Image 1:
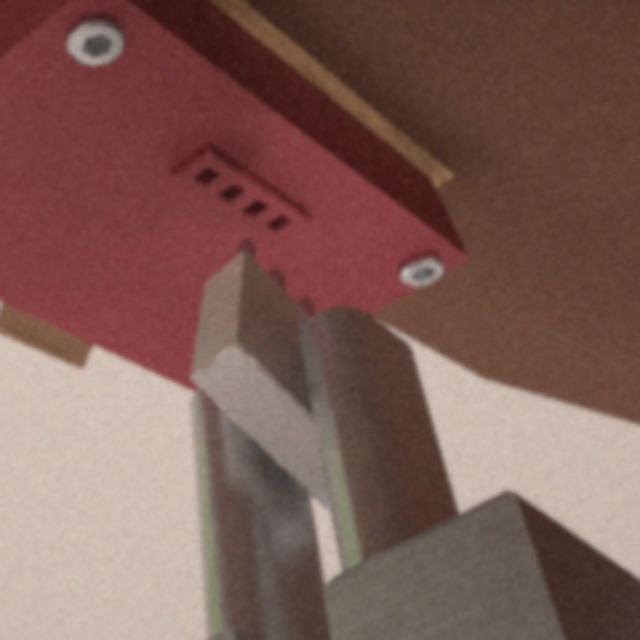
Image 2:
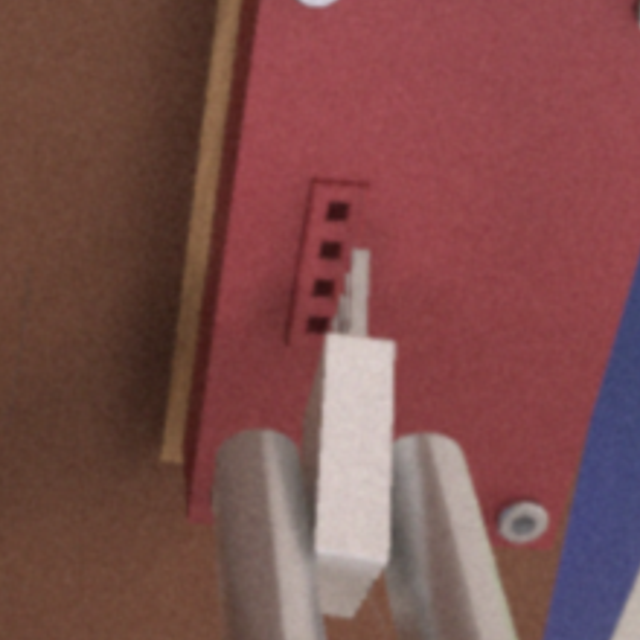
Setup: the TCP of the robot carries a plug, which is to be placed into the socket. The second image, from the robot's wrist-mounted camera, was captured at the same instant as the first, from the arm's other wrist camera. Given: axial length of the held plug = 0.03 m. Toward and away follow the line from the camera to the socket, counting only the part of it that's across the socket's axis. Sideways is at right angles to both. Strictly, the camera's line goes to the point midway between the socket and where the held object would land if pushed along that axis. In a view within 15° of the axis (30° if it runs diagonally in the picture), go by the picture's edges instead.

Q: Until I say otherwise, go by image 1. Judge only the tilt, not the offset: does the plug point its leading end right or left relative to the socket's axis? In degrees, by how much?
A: Right, 8 degrees
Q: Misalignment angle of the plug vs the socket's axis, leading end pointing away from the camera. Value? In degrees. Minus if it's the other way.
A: +32
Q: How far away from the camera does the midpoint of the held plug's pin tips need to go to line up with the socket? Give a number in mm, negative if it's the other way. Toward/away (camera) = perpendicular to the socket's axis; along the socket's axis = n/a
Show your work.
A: Image 1: leading end at [290, 288], socket at [244, 201]
Image 2: leading end at [349, 288], socket at [327, 271]
Let g be the gap along the axis, d the offset away from image 1's camera, and s the offset to the right in image 1
s ≈ 2.3 mm
In image 1 it looks 11.5 mm out along the axis: 0.8 g + 0.6 d - 0.01 s = 11.5
In image 2 it looks 2.4 mm out along the axis: 0.53 g - 0.54 d - 0.66 s = 2.4
Solving: g = 11.4 mm, d = 4.0 mm
So: -4.0
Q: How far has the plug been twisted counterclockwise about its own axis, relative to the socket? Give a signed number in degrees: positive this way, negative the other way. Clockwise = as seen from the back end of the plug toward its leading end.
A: +4
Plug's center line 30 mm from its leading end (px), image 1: [291, 434]
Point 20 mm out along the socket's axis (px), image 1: [286, 338]
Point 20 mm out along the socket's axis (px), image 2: [359, 372]
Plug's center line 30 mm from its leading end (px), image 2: [335, 581]
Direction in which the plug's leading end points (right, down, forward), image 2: [0.16, -0.81, 0.56]
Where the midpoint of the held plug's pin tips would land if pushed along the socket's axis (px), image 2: [331, 235]
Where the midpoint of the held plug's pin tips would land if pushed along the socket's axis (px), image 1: [267, 214]
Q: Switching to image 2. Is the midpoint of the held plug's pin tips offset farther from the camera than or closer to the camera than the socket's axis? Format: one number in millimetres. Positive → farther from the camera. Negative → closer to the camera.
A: -4.3
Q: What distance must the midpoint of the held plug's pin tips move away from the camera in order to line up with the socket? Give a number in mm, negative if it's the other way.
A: +4.3
